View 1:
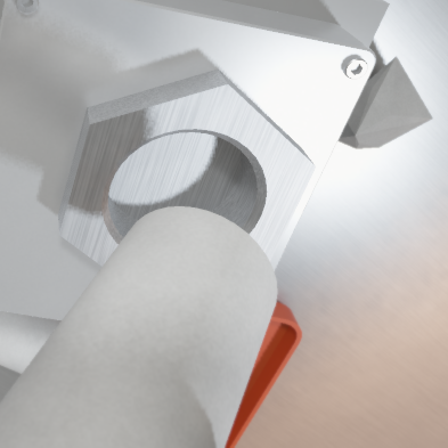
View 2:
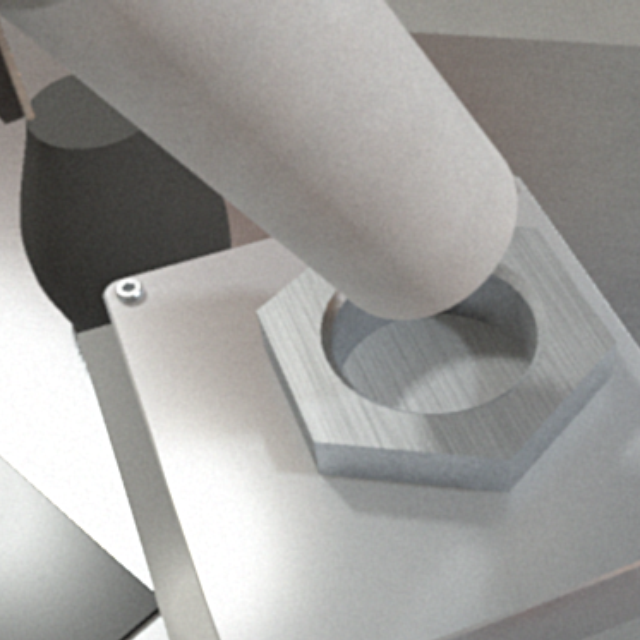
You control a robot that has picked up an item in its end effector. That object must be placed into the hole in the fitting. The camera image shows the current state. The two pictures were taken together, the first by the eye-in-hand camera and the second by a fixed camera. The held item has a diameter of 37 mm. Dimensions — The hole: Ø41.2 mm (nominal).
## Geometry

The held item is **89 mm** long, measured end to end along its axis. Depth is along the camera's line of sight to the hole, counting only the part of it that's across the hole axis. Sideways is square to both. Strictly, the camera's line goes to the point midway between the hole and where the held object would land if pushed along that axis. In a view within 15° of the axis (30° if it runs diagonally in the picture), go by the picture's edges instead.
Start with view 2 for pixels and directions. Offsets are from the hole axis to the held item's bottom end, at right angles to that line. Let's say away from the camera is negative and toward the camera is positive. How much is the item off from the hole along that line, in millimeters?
+2.6 mm
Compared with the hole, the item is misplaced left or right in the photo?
Left
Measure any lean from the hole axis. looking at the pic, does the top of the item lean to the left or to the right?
left
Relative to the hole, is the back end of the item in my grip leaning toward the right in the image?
No
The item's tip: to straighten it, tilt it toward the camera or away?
Toward, by 17°.
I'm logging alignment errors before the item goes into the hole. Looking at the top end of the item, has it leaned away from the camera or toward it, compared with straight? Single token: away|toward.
toward
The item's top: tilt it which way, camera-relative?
Away from the camera.
